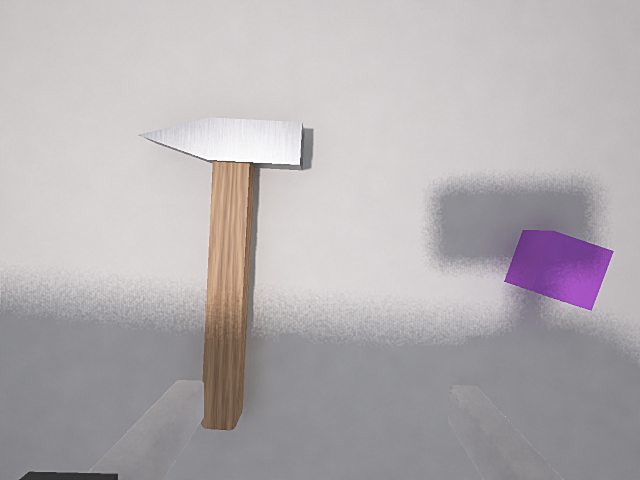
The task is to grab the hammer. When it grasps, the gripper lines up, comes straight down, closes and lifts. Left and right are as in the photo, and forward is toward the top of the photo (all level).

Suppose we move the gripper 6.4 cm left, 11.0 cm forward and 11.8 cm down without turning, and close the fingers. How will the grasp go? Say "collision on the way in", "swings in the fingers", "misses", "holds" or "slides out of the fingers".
holds
